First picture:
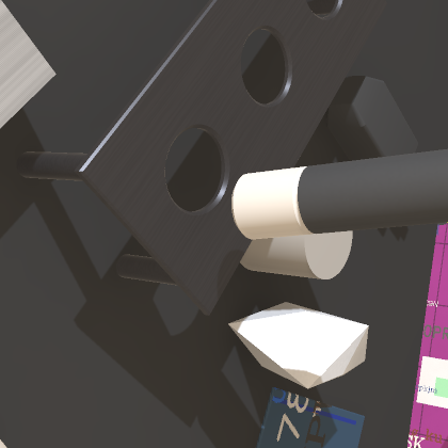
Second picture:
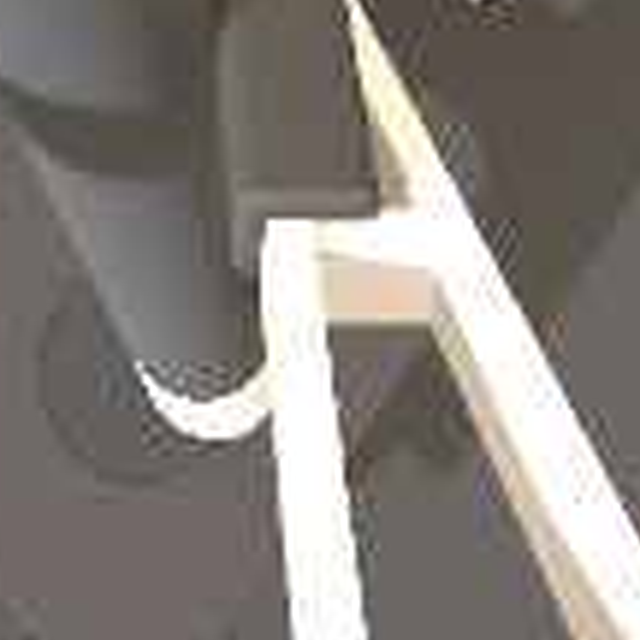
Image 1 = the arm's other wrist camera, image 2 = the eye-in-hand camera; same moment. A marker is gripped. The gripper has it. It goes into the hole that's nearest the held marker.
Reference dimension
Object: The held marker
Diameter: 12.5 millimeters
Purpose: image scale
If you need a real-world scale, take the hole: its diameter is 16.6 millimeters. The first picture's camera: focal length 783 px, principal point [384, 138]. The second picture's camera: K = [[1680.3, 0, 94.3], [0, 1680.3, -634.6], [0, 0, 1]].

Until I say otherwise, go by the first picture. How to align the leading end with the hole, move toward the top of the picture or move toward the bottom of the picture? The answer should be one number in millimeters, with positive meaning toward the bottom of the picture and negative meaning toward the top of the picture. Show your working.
Leading end at [246, 206], hole at [198, 169]
Gap along the axis ≈ 12.1 mm
Pushed straight in, it lands at [198, 203]
Its miss has a component of 33.4 px toward the bottom of the picture
Scale that way ≈ 5.09 px/mm
Offset = 33.4 / 5.09 = 6.6 mm
=> -6.6
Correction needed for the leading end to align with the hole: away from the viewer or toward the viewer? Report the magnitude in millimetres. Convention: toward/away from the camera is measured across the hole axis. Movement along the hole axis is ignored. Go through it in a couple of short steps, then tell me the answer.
Leading end at [246, 206], hole at [198, 169]
Gap along the axis ≈ 12.1 mm
Pushed straight in, it lands at [198, 203]
Its miss has a component of 2.6 px away from the viewer
Scale that way ≈ 3.58 px/mm
Offset = 2.6 / 3.58 = 0.7 mm
=> toward, 0.7 mm
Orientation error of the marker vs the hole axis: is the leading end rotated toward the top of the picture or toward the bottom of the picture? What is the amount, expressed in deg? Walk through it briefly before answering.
Leading end at [246, 206]
30 mm back along its center line: [393, 191]
If it were straight, that would be at [383, 216]
The difference has a component of 25.8 px toward the top of the picture
At about 5.8 px/mm, that's 25.8 / 5.8 = 4.4 mm
Its tail end leans asin(4.4 / 30) = 8° that way, so its leading end points toward the bottom of the picture
=> down, 8 deg
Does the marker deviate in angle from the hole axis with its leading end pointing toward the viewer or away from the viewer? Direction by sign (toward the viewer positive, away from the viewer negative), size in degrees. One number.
8
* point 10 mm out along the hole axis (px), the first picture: [237, 171]
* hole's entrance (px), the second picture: [136, 368]
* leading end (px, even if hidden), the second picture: [215, 355]
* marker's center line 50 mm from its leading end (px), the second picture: [148, 166]
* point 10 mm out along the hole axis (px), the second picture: [138, 361]
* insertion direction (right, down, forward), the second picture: [0.00, 0.56, 0.83]
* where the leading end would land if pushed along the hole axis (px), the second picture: [208, 364]
